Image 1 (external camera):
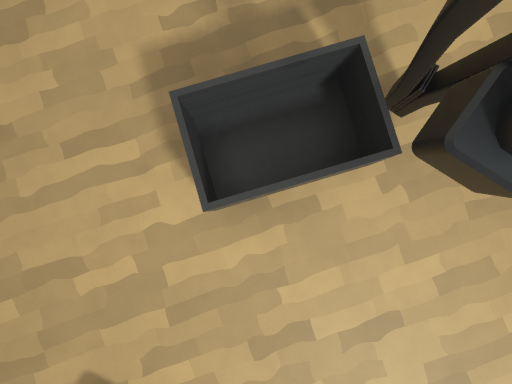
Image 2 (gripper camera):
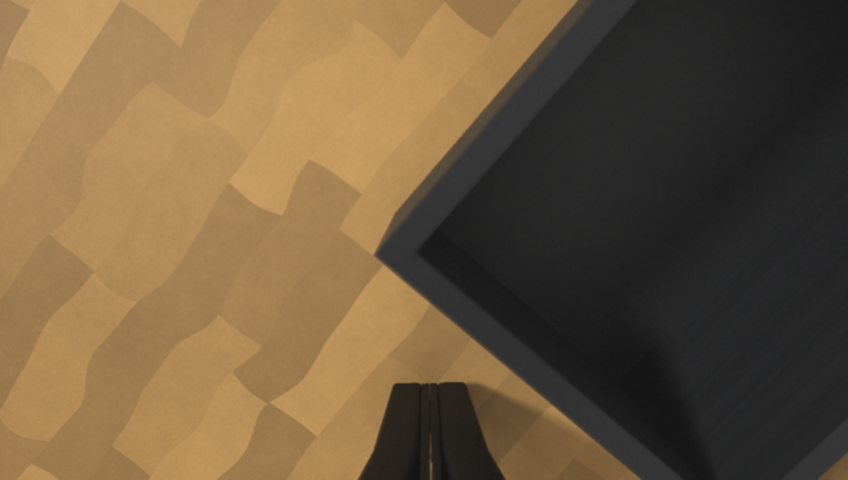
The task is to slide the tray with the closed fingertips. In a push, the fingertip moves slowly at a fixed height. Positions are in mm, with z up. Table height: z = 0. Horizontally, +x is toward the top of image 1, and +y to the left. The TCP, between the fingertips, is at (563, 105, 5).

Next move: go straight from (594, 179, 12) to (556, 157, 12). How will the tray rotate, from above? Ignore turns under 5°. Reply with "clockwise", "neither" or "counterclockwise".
clockwise
